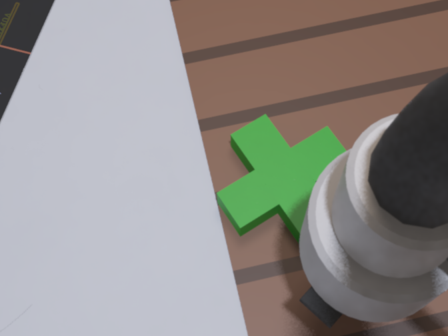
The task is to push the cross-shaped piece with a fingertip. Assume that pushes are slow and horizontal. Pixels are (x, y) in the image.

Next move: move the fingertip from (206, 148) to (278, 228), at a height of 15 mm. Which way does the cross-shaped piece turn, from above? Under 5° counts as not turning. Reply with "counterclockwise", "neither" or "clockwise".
counterclockwise
